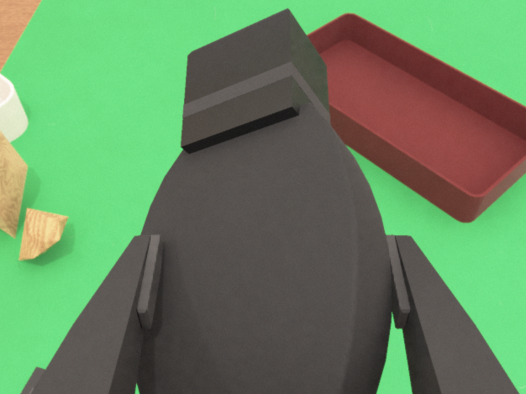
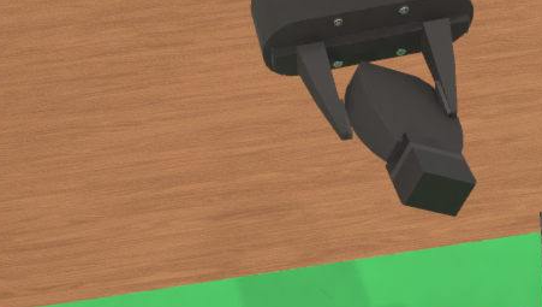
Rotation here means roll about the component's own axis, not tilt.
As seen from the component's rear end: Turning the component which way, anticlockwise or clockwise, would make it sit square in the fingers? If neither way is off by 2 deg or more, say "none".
clockwise
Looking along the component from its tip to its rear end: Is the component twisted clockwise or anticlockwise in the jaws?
clockwise
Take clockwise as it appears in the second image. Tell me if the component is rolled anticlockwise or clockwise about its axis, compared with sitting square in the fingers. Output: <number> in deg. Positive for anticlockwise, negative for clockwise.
-30
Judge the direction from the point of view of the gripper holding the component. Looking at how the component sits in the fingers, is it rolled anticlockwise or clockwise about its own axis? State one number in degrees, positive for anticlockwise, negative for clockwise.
+30
